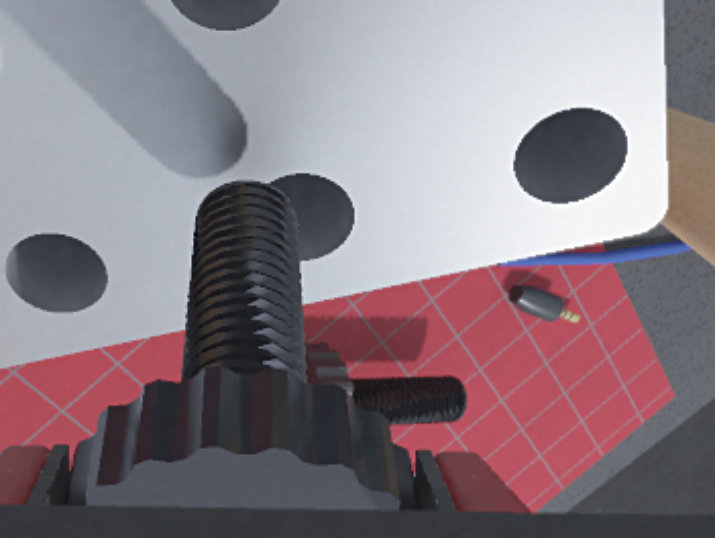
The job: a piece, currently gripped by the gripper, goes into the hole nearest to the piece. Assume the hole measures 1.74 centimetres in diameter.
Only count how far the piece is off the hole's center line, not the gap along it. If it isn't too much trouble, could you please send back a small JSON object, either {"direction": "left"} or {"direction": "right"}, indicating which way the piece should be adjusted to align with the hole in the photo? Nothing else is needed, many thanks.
{"direction": "right"}
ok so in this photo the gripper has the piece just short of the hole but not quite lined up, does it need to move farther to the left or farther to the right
farther to the right
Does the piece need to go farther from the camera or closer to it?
Farther from the camera, by 6 mm.
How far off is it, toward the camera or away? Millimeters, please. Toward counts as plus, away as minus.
+6 mm
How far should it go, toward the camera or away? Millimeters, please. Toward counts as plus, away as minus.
-6 mm
